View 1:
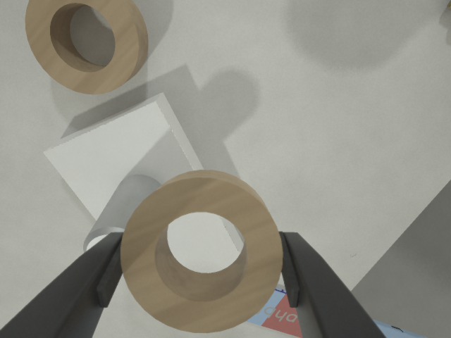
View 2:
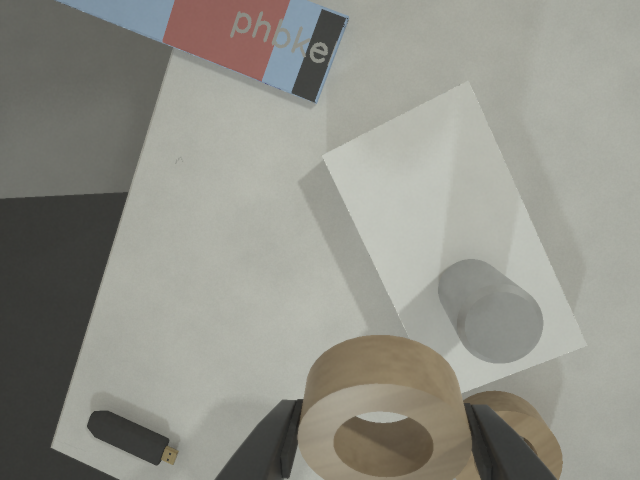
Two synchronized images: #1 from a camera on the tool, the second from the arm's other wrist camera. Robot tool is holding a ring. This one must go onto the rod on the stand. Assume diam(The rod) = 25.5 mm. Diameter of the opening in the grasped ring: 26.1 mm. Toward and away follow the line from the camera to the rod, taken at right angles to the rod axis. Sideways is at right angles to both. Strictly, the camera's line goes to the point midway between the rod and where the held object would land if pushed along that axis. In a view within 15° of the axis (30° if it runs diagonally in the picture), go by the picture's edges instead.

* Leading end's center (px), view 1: (205, 236)
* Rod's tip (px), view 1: (114, 256)
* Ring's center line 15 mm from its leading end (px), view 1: (202, 253)
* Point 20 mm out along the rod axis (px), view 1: (95, 299)
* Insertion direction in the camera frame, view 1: [0.00, -0.46, 0.89]
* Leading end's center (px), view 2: (381, 393)
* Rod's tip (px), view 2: (501, 326)
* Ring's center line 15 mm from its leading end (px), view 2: (382, 436)
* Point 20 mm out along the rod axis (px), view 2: (523, 352)
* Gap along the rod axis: 0.92 cm
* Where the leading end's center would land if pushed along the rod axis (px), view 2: (380, 379)
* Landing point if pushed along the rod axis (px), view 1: (207, 219)
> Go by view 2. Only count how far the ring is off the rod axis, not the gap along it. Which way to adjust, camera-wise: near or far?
Near.
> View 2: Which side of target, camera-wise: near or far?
Far.
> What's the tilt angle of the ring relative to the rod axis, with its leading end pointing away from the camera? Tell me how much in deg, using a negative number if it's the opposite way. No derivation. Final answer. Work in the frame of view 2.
-19.5
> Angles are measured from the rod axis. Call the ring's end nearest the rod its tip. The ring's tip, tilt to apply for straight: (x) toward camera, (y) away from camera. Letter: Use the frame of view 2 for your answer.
y
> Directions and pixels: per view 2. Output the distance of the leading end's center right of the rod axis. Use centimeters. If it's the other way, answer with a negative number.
-4.03
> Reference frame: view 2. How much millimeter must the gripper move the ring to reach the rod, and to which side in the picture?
40.3 mm to the right
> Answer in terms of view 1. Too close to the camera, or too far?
Too close.
